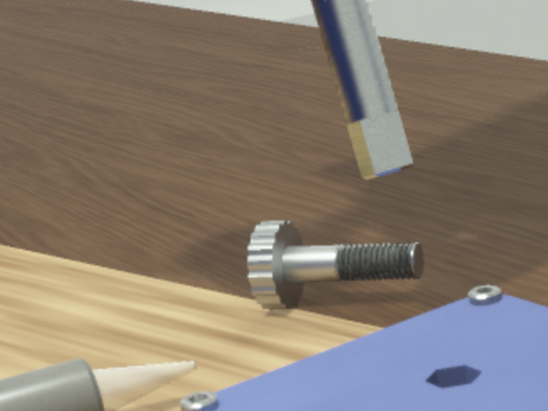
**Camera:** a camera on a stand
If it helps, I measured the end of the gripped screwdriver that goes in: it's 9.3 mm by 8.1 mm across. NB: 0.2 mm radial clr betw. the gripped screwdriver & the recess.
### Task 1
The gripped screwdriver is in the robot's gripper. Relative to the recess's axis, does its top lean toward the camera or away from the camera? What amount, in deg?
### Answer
14° away

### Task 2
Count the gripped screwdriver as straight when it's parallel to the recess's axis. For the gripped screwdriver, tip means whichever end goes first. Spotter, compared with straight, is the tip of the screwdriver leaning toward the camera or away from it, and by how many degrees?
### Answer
Toward the camera, 14°
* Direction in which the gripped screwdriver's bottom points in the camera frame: [0.27, 0.96, 0.12]
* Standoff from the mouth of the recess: 28.8 mm

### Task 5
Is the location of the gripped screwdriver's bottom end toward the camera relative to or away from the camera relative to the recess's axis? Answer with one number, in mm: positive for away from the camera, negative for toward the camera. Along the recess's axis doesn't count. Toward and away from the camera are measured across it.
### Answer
25.6

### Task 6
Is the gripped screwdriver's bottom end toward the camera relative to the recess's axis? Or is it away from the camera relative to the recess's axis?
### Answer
Away

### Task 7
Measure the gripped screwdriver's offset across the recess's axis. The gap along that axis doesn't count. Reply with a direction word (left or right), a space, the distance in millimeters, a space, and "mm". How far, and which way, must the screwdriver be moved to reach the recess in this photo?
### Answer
right 6.1 mm

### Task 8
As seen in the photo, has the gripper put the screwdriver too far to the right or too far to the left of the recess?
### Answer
It has put it too far to the left.
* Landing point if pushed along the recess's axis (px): [410, 327]
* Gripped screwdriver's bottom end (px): [388, 173]
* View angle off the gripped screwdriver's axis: 89°
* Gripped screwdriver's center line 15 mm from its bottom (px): [364, 89]

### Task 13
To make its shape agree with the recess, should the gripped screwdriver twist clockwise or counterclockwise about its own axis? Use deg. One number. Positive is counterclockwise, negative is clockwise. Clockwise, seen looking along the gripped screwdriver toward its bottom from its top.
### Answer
0
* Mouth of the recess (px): [453, 376]
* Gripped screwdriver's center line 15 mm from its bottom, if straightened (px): [376, 88]
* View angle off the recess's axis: 67°
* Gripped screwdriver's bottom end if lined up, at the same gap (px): [430, 209]

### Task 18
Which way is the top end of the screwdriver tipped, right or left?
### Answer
It's tipped left.
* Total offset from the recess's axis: 26.3 mm
